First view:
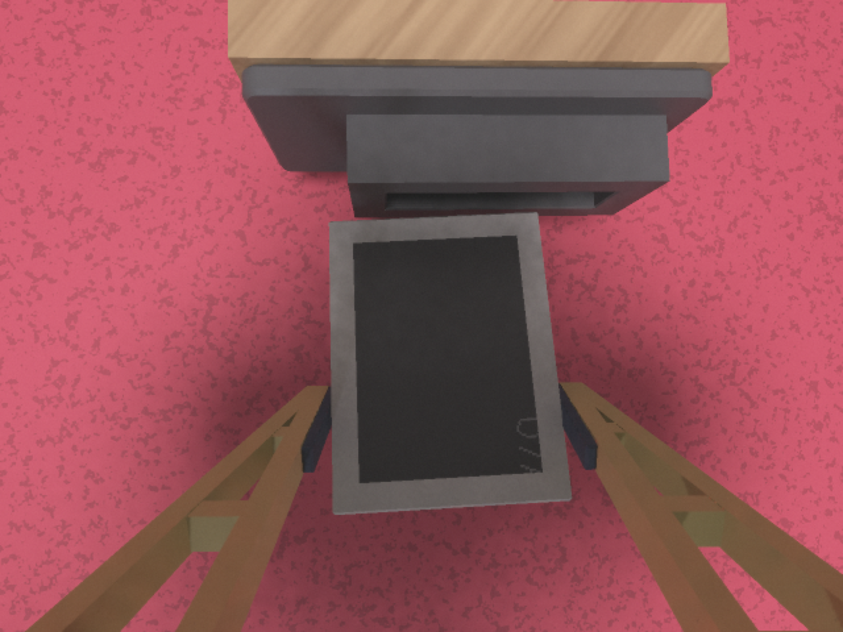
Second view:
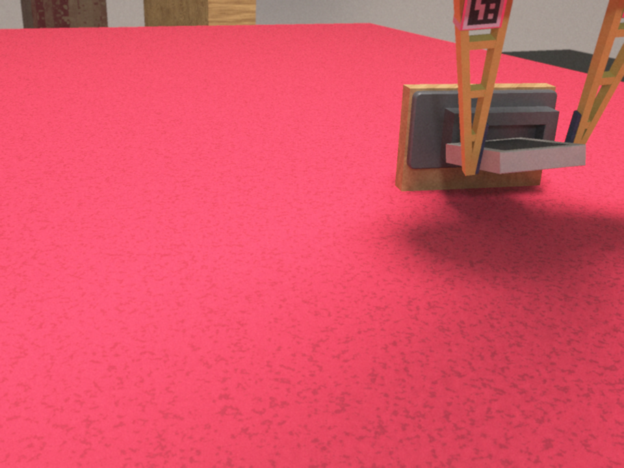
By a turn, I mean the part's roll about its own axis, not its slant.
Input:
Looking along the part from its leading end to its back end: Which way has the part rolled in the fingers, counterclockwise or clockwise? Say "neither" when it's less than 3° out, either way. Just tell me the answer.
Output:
neither
